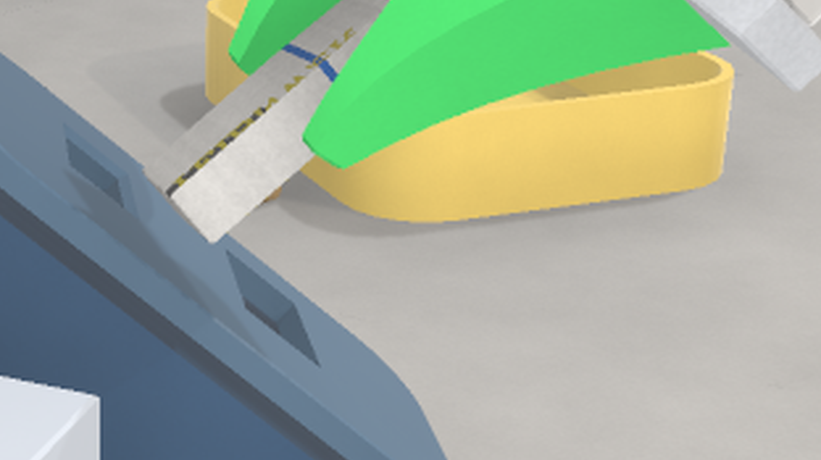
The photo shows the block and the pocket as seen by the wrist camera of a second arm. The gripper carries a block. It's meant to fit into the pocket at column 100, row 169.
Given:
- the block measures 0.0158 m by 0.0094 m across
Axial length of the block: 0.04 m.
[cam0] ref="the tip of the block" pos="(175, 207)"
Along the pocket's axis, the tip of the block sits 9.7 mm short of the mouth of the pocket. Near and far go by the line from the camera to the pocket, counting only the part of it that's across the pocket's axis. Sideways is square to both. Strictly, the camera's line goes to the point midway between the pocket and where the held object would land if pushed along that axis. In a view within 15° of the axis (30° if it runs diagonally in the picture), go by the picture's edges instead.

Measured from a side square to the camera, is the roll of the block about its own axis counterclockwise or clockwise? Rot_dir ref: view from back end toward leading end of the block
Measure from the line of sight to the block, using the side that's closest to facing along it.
Counterclockwise

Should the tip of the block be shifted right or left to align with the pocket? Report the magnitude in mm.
11.9 mm left

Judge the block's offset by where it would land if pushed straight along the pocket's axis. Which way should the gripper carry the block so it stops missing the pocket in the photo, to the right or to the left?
It should carry it to the left.

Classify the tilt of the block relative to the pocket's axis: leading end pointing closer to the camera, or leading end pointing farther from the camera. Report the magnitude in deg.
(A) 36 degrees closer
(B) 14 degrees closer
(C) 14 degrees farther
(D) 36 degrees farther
B

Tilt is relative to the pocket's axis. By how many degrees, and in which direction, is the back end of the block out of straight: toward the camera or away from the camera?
14°, away from the camera

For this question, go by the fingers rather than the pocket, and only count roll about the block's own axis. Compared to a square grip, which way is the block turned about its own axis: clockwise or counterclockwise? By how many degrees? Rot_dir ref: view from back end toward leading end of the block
28 degrees clockwise

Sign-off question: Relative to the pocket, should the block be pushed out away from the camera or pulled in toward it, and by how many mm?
Out away from the camera, 29.1 mm

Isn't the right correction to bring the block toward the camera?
No

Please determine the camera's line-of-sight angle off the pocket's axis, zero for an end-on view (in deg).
78

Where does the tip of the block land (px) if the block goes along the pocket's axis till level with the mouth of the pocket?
(129, 255)

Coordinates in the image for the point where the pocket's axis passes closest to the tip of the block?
(141, 125)
